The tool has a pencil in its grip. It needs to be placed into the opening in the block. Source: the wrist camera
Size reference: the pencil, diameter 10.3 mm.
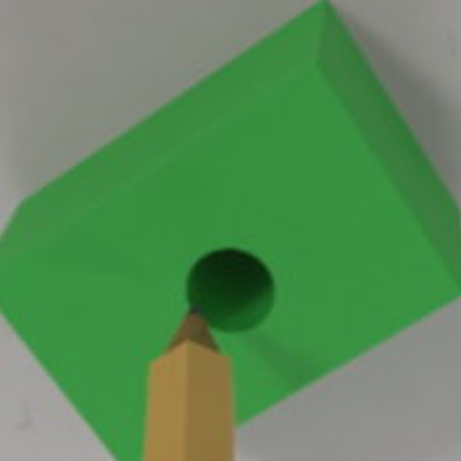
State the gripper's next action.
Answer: Swing the pencil's back end 6.0° left and 3.4° towards the camera, pivoting on its leading end. Move the pencil 3.8 mm right and 1.4 mm towards the camera. Then push it straight in.
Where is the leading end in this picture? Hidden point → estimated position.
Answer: [194, 308]
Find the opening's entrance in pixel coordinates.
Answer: [230, 291]
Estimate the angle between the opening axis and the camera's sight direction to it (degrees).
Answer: 22.2°
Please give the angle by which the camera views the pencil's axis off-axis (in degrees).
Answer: 26.9°
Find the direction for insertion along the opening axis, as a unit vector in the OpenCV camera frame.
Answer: [0.07, -0.52, 0.85]
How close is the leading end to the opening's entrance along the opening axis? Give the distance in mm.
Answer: 4.7 mm
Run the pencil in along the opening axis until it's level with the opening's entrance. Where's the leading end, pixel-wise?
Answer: [198, 293]
